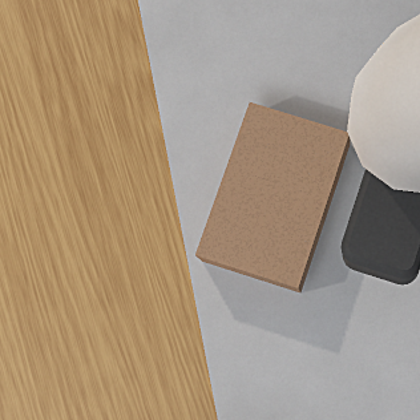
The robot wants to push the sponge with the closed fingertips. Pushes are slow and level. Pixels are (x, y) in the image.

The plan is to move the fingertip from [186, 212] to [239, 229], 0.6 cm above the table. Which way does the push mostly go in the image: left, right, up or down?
right

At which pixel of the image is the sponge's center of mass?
[275, 197]

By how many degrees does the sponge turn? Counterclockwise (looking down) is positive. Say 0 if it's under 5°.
15
